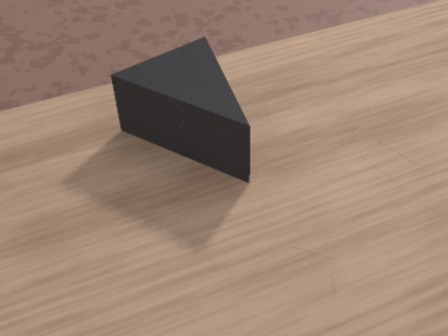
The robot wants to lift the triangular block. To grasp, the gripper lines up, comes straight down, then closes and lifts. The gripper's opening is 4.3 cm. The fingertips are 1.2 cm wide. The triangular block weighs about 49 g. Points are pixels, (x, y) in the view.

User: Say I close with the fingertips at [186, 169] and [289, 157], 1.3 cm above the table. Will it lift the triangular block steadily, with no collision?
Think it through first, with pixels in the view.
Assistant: Way in: clear.
The fingers overlap it by 1.9 cm from their tips.
Width at the pads: 0.8 cm
Once gripped, the pads press on it about 20° from head-on.
Weight: about 49 g
Center of mass: [189, 105], 4.0 cm horizontally from the middle of where it's gripped
The pads can hold that.
Answer: Yes
